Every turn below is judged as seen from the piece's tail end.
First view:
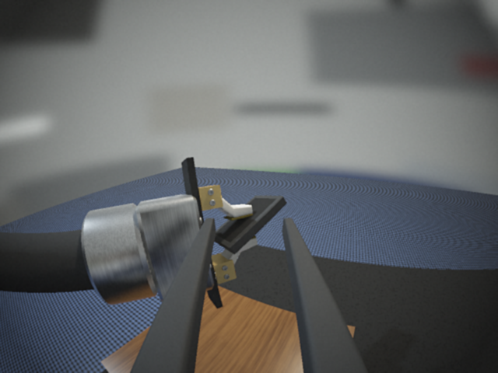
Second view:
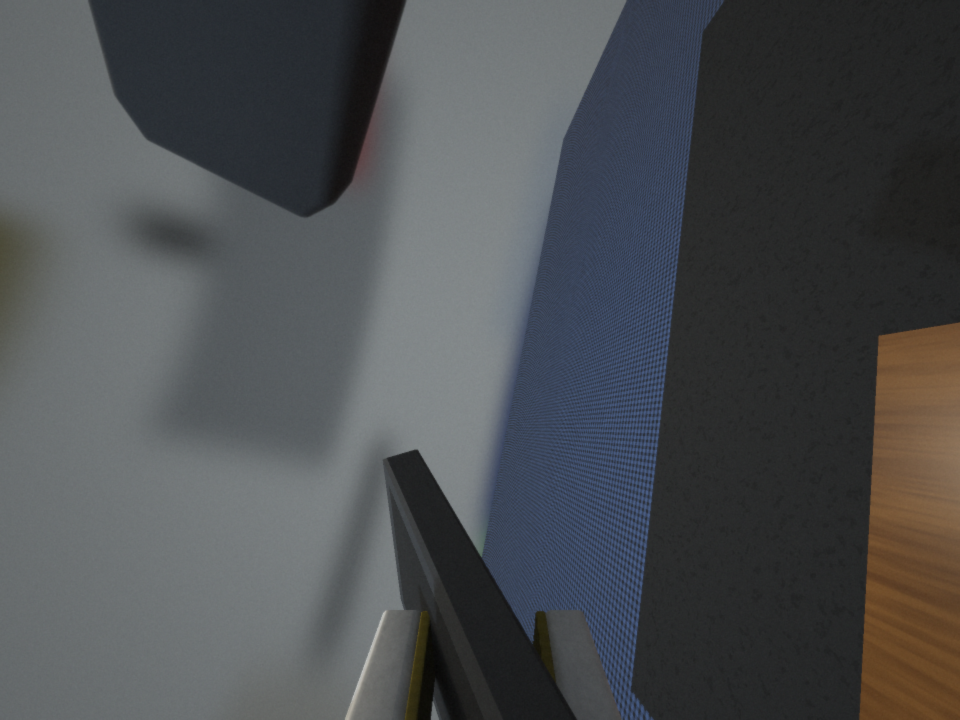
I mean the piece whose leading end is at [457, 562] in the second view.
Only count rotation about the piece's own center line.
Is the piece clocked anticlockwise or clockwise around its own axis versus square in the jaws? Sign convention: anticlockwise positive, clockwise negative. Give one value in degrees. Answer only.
-28
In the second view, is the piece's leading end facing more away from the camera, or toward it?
toward
